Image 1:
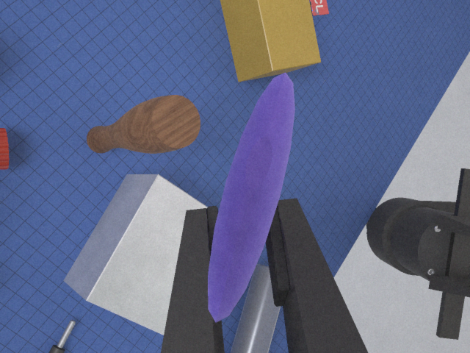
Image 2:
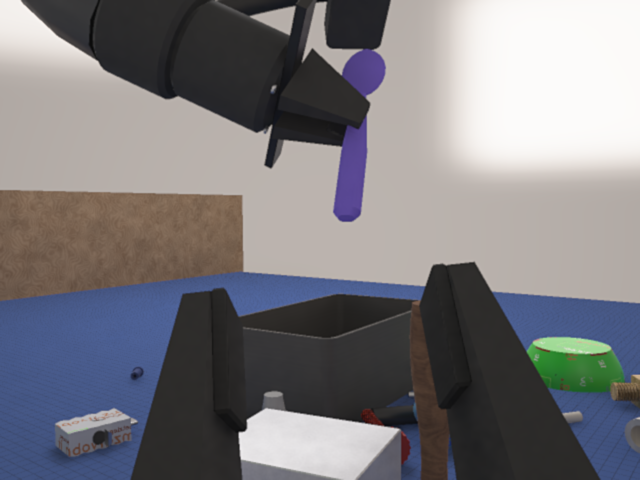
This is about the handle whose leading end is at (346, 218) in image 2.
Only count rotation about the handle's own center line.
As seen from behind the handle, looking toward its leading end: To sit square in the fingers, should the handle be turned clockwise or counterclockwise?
counterclockwise
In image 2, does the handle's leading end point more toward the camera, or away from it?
toward
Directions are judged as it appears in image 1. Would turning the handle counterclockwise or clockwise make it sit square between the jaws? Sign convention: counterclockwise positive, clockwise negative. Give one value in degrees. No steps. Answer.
22.2
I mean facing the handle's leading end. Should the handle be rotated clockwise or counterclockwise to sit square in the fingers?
clockwise
